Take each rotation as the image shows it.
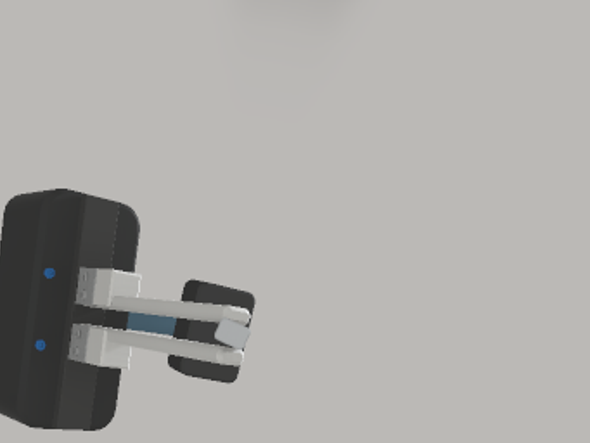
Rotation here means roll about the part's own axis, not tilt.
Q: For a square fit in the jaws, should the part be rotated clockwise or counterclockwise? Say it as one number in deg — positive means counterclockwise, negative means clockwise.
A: 16

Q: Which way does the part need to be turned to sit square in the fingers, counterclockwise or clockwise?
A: Counterclockwise
